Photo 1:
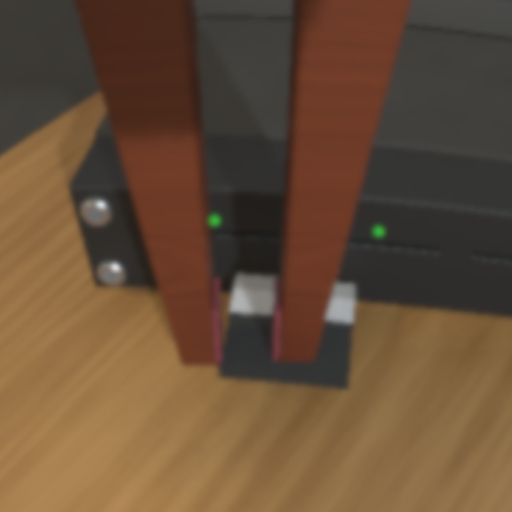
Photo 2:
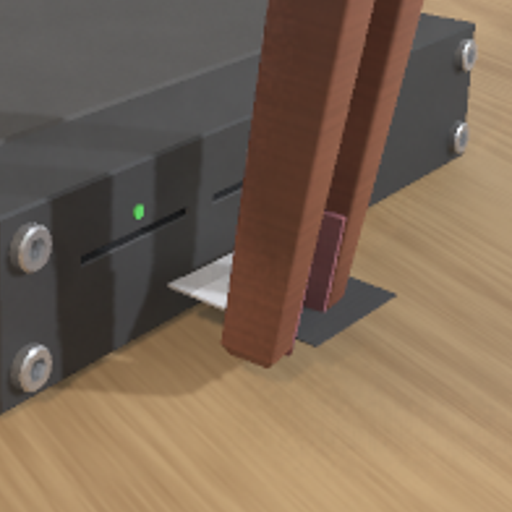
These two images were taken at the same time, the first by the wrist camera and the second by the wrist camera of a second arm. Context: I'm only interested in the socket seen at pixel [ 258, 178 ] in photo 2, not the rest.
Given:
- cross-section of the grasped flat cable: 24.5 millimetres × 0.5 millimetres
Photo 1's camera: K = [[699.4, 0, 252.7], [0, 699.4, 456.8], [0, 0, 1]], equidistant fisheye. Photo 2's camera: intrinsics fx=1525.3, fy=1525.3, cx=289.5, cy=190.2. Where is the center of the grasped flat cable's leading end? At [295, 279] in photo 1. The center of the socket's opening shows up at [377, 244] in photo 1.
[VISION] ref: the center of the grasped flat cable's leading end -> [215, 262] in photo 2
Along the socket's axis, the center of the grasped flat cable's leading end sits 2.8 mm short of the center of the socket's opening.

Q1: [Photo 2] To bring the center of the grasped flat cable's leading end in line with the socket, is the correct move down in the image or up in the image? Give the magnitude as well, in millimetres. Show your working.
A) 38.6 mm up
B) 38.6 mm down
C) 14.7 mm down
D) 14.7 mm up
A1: Leading end at [215, 262], socket at [258, 178]
Gap along the axis ≈ 2.8 mm
Pushed straight in, it lands at [200, 258]
Its miss has a component of 92.7 px down in the image
Scale that way ≈ 6.31 px/mm
Offset = 92.7 / 6.31 = 14.7 mm
So: D
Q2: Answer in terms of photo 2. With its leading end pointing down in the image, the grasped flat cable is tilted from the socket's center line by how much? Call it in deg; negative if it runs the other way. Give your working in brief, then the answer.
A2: Leading end at [215, 262]
20 mm back along its center line: [325, 306]
If it were straight, that would be at [326, 295]
The difference has a component of 11.4 px down in the image
At about 6.75 px/mm, that's 11.4 / 6.75 = 1.7 mm
Its back end leans asin(1.7 / 20) = 5° that way, so its leading end points up in the image
So: -5
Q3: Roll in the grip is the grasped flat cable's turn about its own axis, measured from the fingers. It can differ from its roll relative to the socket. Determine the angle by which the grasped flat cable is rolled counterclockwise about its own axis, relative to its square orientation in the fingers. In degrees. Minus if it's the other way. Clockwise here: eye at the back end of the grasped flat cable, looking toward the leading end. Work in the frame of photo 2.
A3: 1
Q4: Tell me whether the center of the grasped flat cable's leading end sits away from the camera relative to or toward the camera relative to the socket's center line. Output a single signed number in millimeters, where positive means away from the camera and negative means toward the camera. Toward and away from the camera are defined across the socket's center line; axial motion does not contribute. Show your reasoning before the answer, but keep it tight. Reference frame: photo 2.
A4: Photo 2: leading end at [215, 262], socket at [258, 178]
Photo 1: leading end at [295, 279], socket at [377, 244]
Let g be the gap along the axis, d the offset away from photo 2's camera, and s the offset downward in photo 2
s ≈ 14.7 mm
In photo 2 it looks -3.2 mm out along the axis: 0.87 g + 0.5 d - 0.02 s = -3.2
In photo 1 it looks -16.5 mm across the axis (right is positive): 0.88 d - 0.48 s = -16.5
Solving: g = 2.8 mm, d = -10.7 mm
So: -10.7
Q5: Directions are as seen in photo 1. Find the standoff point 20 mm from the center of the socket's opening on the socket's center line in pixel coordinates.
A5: [375, 315]
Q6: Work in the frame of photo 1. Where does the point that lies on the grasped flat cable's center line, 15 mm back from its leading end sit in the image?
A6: [288, 337]
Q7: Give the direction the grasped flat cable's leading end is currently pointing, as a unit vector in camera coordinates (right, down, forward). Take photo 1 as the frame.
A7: [0.13, -0.89, 0.45]
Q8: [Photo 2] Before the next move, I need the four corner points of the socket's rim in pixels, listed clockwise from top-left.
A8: [214, 195], [299, 155], [298, 162], [214, 202]
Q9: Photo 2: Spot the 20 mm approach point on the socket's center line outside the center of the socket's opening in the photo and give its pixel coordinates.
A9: [366, 205]
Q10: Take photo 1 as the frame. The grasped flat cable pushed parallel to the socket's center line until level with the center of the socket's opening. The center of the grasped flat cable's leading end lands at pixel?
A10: [297, 270]
